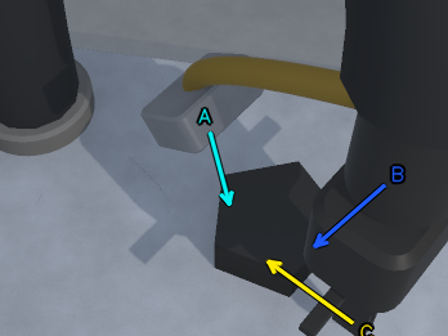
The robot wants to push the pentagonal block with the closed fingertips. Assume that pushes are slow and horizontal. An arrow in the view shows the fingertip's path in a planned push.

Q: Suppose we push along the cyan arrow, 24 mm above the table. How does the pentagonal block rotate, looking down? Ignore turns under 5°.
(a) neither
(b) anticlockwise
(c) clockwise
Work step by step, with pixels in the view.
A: The push goes from [210, 133] to [229, 203].
In the view, it goes mostly down.
The center of mass is at [273, 225]. Projected to the push's height, it's at [273, 219].
The push's line passes left of the center of mass.
Pushing down, left of the center of mass, turns it counterclockwise.
Answer: b
